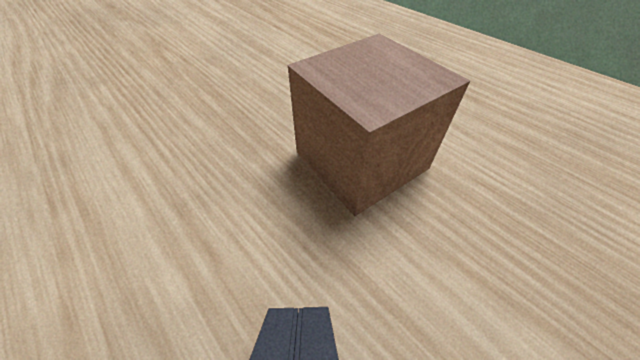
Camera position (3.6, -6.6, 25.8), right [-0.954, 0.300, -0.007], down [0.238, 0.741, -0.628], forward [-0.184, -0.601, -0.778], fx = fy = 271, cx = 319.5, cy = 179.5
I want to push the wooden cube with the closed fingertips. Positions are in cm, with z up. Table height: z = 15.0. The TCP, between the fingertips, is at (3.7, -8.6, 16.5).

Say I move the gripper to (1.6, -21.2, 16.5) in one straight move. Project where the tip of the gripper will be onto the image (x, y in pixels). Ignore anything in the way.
(280, 89)

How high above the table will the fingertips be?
1.5 cm

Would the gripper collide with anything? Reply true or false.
true
